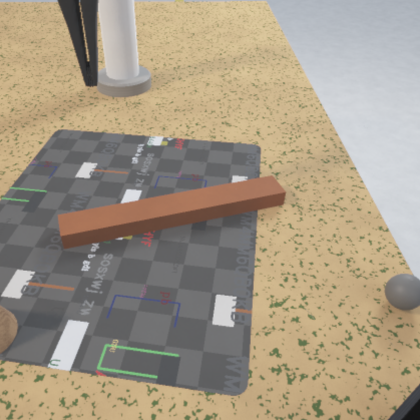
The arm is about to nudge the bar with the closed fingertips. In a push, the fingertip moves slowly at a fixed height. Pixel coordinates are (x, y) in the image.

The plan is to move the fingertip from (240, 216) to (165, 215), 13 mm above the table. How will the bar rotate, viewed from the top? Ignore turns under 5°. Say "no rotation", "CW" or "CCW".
no rotation
